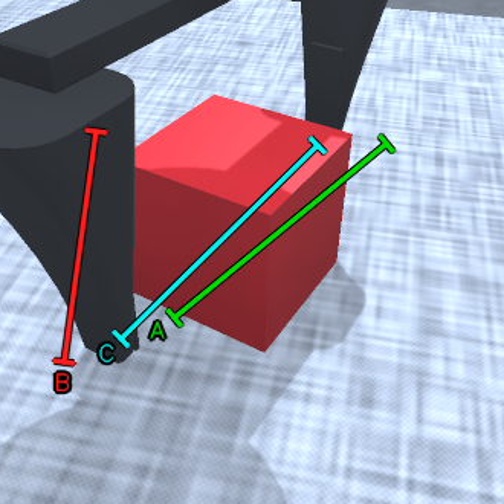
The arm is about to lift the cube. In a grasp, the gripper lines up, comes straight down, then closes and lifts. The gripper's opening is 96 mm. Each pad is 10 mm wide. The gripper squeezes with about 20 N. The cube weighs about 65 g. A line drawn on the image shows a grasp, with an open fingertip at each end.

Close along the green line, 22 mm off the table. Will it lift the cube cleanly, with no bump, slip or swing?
Yes
